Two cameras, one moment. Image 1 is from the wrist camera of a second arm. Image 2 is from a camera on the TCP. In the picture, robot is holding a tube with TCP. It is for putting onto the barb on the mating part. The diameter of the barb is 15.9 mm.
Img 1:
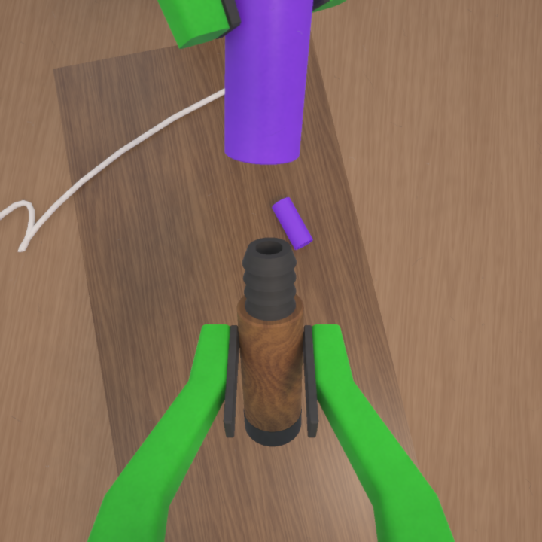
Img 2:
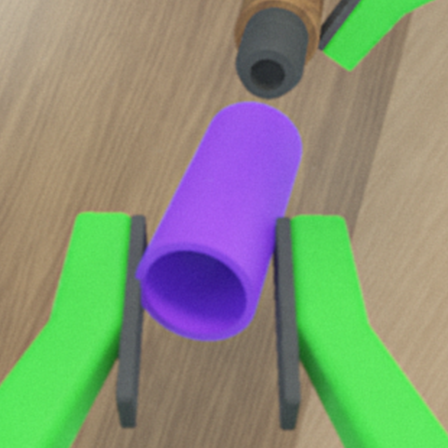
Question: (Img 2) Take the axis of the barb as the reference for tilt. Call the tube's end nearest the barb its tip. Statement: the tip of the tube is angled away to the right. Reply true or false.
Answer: true

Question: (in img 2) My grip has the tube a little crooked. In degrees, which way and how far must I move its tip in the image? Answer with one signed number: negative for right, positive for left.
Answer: 4.8°

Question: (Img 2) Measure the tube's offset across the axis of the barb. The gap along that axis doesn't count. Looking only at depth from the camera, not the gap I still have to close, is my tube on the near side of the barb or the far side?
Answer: It's on the far side.

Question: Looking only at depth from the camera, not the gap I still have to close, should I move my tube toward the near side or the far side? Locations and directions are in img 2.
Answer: Toward the near side.

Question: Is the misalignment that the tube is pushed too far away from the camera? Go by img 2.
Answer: Yes
